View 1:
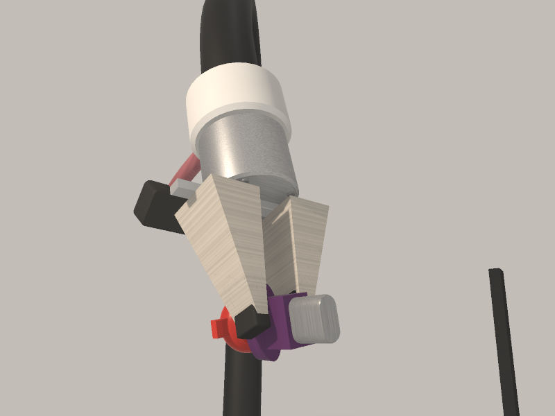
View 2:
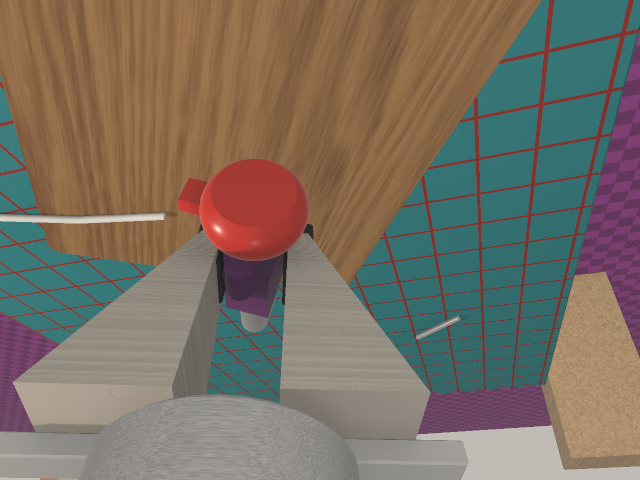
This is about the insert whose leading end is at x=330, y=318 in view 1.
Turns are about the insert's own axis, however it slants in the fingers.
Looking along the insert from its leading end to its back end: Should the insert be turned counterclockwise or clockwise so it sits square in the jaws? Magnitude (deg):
13° clockwise
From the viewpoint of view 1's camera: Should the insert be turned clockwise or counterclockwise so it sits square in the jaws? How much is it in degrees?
13° clockwise
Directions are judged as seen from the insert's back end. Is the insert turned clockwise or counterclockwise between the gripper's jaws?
Clockwise
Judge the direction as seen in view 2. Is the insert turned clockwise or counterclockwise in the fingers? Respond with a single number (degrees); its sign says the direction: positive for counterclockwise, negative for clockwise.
-13
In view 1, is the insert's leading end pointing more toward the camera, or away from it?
Toward
